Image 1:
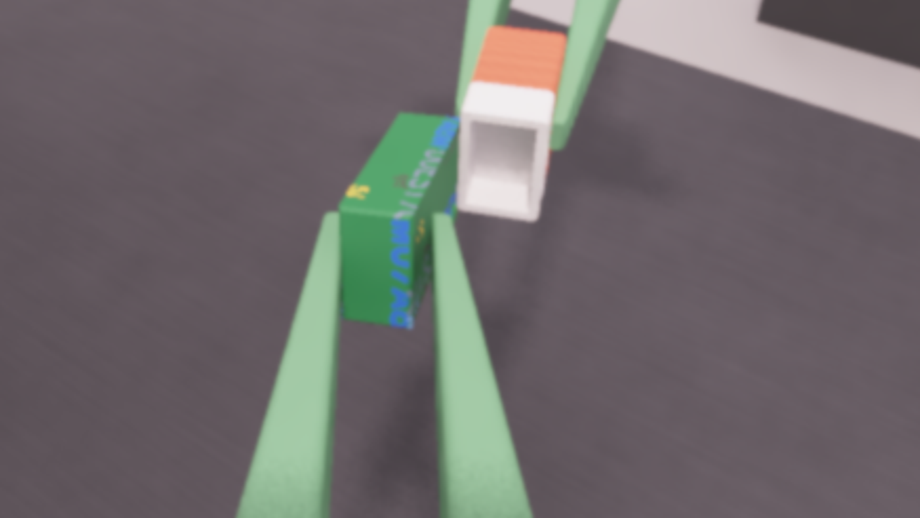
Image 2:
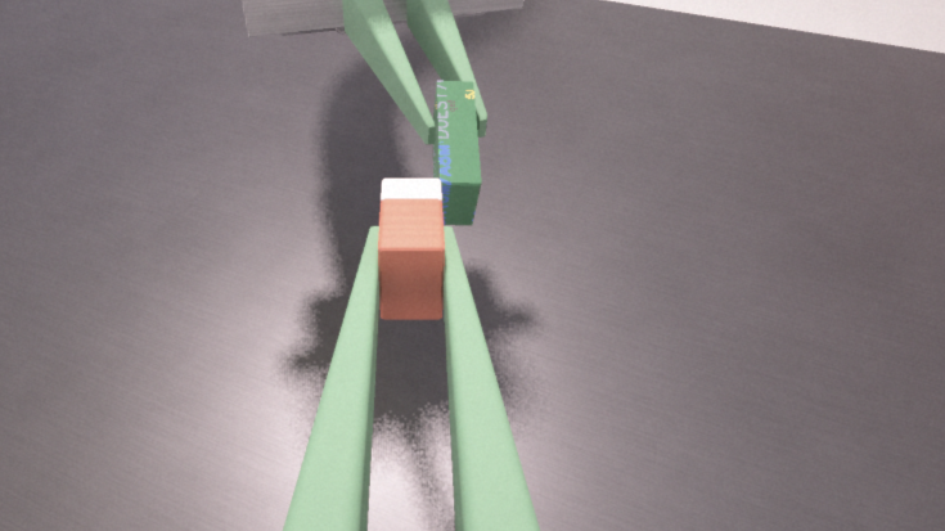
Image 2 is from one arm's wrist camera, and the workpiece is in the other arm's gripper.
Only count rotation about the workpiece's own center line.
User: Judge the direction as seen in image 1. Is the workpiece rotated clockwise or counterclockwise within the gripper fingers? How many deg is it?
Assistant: 0°
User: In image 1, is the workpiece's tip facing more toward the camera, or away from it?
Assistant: away
